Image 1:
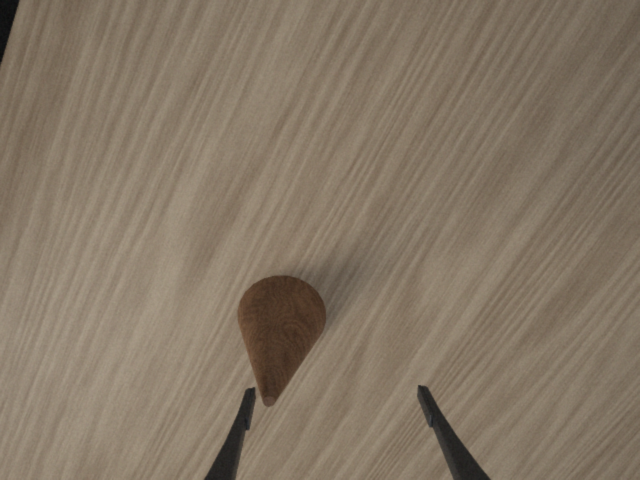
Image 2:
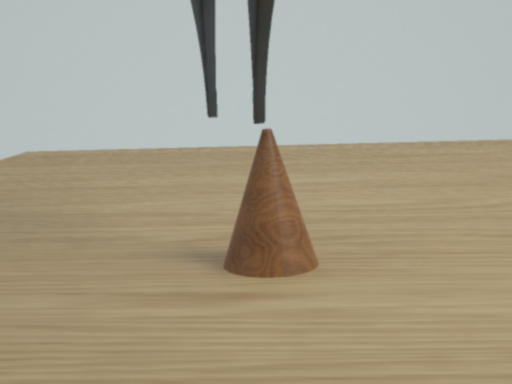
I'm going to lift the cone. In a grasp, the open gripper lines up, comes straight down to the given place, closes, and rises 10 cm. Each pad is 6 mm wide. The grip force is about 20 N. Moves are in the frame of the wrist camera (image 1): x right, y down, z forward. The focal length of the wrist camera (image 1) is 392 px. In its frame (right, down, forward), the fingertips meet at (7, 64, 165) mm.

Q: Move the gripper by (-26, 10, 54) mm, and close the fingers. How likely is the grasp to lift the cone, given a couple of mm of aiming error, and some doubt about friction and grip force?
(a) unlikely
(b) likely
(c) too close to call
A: a

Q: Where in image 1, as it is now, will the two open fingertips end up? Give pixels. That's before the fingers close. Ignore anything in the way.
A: (224, 373) and (347, 372)

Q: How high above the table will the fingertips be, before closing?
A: 34 mm

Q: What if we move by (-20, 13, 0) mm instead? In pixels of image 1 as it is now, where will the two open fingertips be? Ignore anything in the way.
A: (208, 424) and (370, 422)

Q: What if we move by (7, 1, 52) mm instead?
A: (284, 358) and (406, 356)
